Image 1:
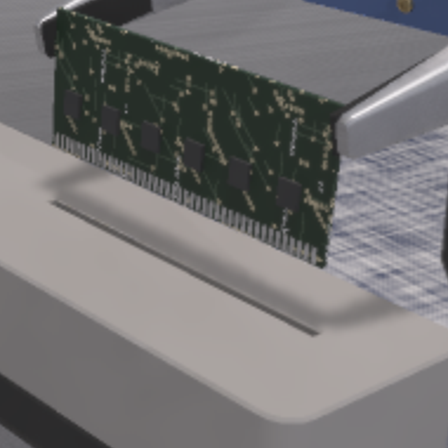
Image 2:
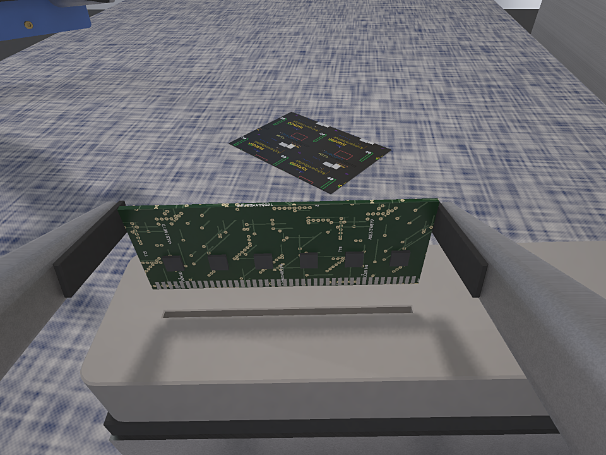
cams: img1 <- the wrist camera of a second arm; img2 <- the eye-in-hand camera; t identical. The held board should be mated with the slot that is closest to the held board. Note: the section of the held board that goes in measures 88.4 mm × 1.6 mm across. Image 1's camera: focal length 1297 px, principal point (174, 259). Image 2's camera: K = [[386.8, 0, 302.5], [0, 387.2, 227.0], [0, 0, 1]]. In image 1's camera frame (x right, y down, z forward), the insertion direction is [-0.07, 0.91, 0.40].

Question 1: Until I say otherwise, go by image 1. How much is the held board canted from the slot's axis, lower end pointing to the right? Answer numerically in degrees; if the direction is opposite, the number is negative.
0.0
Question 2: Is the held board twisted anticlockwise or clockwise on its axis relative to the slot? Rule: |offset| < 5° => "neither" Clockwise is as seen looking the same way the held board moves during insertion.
neither
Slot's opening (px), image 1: (171, 260)
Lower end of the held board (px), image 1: (176, 201)
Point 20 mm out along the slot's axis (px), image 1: (177, 178)
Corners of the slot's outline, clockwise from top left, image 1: (49, 202), (58, 200), (317, 330), (309, 333)
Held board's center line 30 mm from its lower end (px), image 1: (186, 71)
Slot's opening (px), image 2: (287, 311)
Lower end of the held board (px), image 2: (284, 285)
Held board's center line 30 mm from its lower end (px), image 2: (278, 216)
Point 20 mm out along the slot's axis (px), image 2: (283, 274)
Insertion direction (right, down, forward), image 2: [0.03, 0.75, 0.66]
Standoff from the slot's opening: 1.46 cm
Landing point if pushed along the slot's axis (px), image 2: (287, 311)
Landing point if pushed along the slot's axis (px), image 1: (171, 260)
